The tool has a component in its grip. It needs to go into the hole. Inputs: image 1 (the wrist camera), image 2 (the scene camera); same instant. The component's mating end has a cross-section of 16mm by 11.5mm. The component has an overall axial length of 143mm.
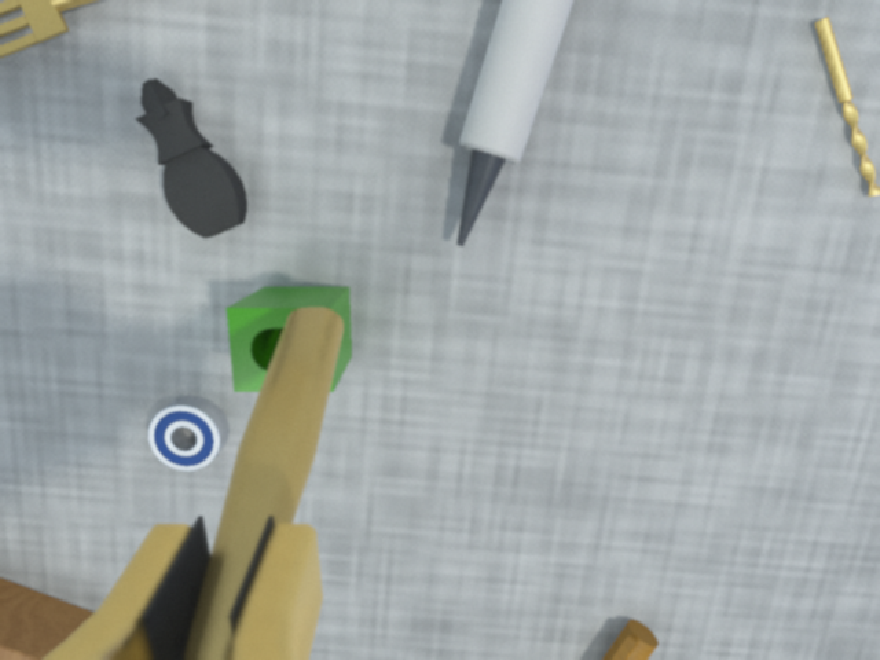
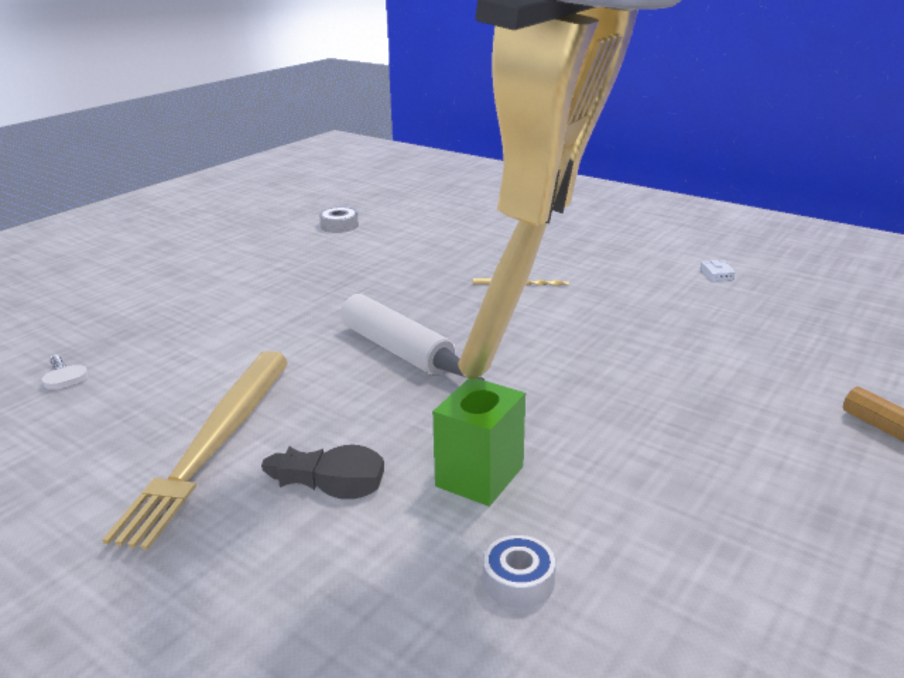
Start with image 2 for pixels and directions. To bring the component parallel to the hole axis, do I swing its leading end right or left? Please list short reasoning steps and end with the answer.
Leading end at [471, 372]
50 mm back along its center line: [510, 276]
If it were straight, that would be at [470, 261]
The difference has a component of 39.8 px right
At about 2.61 px/mm, that's 39.8 / 2.61 = 15.2 mm
Its rear end leans asin(15.2 / 50) = 18° that way, so its leading end points left
Answer: Right

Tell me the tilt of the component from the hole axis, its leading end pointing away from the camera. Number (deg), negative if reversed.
9

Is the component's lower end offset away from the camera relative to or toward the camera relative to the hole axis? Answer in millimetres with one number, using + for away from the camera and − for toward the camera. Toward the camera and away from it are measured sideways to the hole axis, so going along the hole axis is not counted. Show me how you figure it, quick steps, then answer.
Image 2: leading end at [471, 372], hole at [479, 401]
Image 1: leading end at [317, 317], hole at [281, 350]
Let g be the gap along the axis, d the offset away from image 2's camera, and s the offset to the right in image 2
s ≈ -3.5 mm
In image 2 it looks 12.3 mm out along the axis: 0.84 g + 0.54 d = 12.3
In image 1 it looks -13.7 mm out along the axis: 0.38 g - 0.89 d + 0.25 s = -13.7
Solving: g = 4.2 mm, d = 16.2 mm
Answer: 16.2

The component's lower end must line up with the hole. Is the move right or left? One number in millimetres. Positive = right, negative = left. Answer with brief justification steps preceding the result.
Leading end at [471, 372], hole at [479, 401]
Gap along the axis ≈ 4.2 mm
Pushed straight in, it lands at [471, 380]
Its miss has a component of 8.6 px left
Scale that way ≈ 2.44 px/mm
Offset = 8.6 / 2.44 = 3.5 mm
Answer: 3.5
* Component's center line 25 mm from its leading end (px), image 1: [301, 371]
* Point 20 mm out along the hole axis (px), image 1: [260, 371]
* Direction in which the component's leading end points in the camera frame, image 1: [-0.02, -0.56, 0.83]
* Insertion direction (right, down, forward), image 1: [0.00, -0.24, 0.97]
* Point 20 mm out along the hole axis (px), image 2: [480, 358]
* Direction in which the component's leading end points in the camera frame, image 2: [-0.29, 0.75, 0.59]
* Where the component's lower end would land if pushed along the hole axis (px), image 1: [320, 314]

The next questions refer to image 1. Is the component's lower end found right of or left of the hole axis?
Right

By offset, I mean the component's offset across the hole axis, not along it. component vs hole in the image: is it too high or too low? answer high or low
high

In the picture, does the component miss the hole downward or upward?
It misses upward in the picture.
